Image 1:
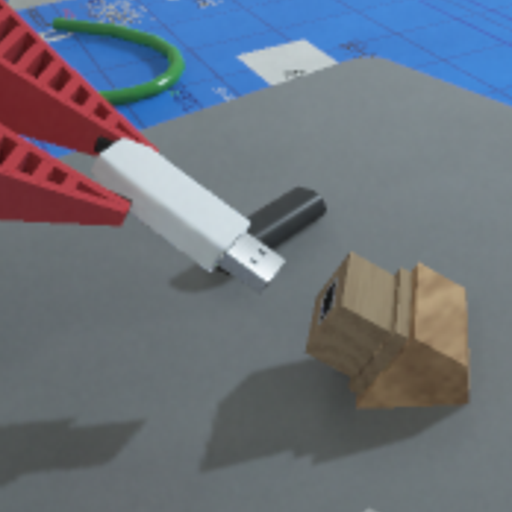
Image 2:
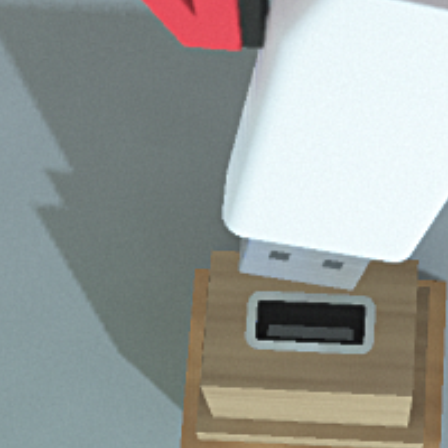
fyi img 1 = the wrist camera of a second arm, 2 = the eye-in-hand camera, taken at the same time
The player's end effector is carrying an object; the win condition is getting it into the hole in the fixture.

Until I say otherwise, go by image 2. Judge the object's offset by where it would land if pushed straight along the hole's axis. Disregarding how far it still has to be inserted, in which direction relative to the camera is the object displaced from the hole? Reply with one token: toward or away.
away
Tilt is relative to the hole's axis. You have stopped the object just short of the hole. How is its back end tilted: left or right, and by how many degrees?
Right, 13°
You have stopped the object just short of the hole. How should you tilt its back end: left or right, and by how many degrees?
Left, 13°
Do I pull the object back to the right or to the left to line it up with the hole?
right
